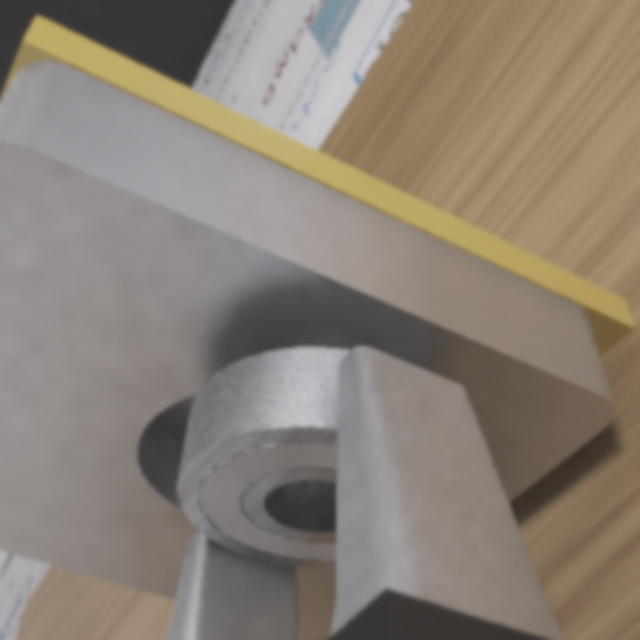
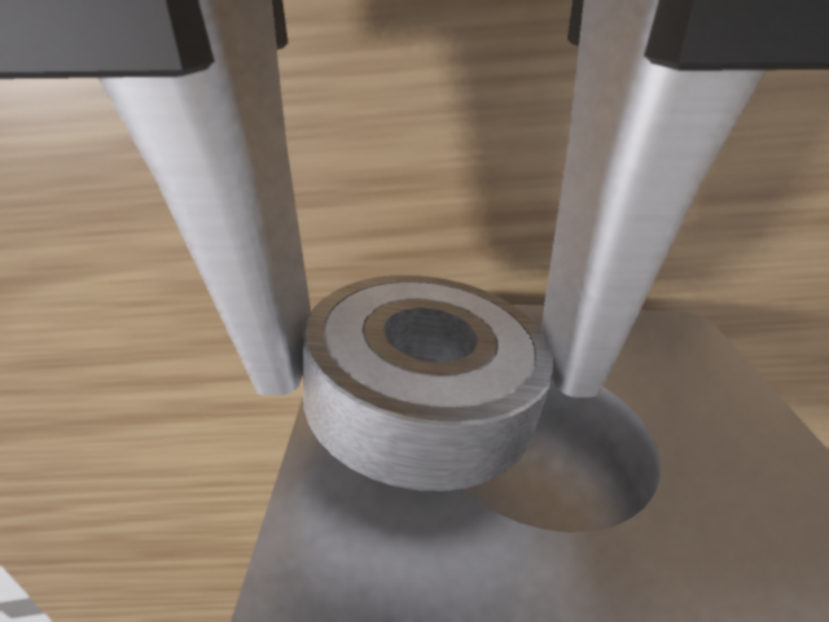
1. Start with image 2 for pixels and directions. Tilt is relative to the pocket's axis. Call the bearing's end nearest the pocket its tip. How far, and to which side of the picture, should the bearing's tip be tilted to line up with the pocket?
5° to the right
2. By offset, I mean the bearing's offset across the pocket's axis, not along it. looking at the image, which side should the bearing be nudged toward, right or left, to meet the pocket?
right
